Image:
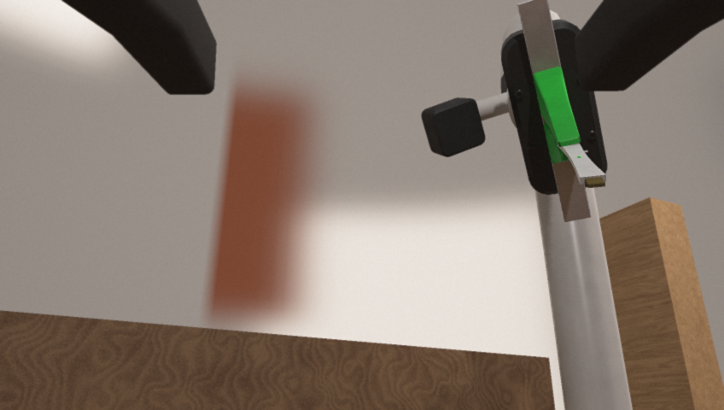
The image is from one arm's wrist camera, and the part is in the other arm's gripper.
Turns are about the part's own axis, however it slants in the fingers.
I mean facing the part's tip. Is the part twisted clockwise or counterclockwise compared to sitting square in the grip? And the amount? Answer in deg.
clockwise, 8°
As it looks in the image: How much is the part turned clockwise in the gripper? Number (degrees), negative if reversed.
8
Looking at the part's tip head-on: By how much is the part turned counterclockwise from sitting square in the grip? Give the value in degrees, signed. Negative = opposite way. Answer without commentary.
-8
